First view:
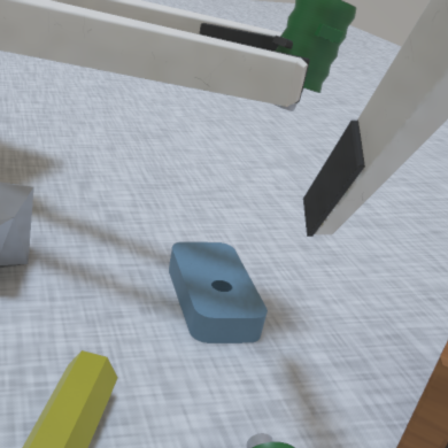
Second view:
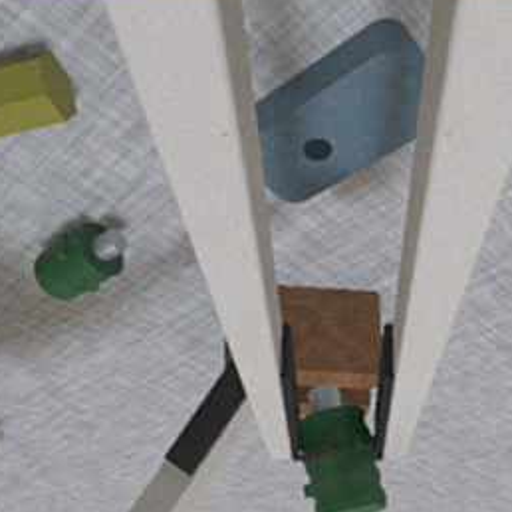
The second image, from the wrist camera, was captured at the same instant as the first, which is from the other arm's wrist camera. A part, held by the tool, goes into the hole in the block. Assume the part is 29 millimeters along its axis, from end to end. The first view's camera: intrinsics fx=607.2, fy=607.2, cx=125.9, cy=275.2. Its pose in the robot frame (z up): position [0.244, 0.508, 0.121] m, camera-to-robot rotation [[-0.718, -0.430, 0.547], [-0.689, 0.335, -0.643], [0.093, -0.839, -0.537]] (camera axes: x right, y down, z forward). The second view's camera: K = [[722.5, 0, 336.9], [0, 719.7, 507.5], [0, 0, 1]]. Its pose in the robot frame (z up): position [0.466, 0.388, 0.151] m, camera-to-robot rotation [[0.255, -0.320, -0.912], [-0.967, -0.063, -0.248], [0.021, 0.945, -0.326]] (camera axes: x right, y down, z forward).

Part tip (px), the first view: (282, 107)
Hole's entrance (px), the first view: (221, 285)
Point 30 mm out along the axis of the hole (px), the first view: (238, 206)
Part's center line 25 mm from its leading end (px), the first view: (322, 15)
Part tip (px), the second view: (322, 390)
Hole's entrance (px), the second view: (317, 149)
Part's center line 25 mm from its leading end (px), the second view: (348, 496)
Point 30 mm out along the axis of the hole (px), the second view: (319, 251)
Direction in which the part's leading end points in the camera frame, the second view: [-0.23, -0.96, 0.18]
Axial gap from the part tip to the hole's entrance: 62.8 mm
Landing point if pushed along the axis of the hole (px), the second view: (319, 169)
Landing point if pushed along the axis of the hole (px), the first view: (239, 291)
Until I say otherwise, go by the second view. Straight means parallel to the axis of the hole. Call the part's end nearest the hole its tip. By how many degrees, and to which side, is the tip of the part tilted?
12° to the left
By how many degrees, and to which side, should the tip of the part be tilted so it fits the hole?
12° to the right
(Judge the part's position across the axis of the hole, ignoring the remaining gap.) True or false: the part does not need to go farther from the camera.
True
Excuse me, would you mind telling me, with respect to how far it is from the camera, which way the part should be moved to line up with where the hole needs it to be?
Nearer the camera
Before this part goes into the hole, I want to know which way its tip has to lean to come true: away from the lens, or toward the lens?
Away from the lens
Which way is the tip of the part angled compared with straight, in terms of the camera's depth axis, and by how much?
Toward the camera, 8°
